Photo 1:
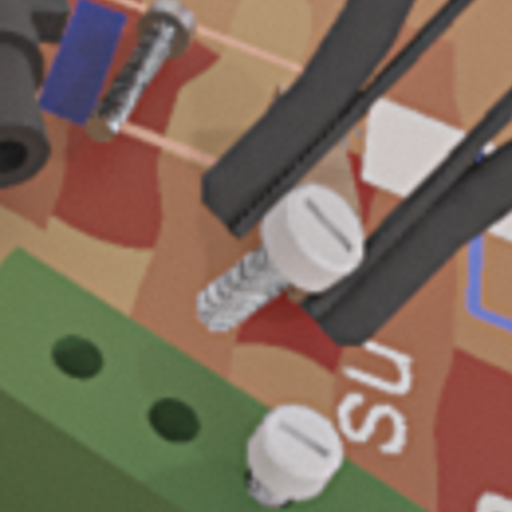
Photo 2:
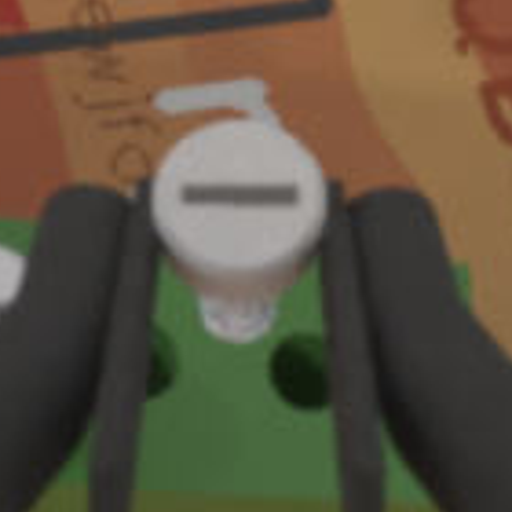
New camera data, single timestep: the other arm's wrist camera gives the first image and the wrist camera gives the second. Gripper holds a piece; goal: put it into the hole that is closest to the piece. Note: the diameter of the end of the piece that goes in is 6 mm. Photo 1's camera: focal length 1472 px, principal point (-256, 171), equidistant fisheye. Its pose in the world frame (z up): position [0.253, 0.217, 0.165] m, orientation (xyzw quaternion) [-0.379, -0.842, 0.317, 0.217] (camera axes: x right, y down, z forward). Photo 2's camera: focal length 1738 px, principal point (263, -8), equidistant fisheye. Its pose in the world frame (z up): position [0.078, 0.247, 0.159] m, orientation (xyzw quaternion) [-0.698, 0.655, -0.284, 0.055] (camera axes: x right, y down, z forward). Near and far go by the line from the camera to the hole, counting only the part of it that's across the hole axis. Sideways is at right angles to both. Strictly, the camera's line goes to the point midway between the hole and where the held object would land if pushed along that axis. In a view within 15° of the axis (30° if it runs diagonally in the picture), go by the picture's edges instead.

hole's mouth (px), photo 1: (174, 420)
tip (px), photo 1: (214, 311)
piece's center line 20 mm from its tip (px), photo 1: (314, 236)
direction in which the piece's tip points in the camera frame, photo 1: [-0.35, 0.49, 0.80]
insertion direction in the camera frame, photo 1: [-0.13, 0.70, 0.71]
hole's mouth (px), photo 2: (138, 358)
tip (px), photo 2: (238, 307)
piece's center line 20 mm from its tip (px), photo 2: (239, 210)
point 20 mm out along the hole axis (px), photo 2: (205, 291)
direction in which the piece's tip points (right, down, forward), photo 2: [-0.02, 0.49, 0.87]
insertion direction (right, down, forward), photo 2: [-0.32, 0.45, 0.83]
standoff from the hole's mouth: 20 mm
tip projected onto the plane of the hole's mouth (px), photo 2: (167, 372)
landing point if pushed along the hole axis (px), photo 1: (161, 405)

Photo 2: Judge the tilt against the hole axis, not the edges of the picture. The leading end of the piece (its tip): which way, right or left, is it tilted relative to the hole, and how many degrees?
Right, 18.0°

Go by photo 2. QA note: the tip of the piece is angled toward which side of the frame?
Right

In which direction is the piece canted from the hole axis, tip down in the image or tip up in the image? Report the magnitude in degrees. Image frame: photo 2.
down, 1.0°

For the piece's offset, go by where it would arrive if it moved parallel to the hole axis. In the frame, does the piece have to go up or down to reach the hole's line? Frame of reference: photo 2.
It has to go up in the frame.

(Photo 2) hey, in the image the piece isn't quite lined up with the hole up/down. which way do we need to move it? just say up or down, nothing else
up
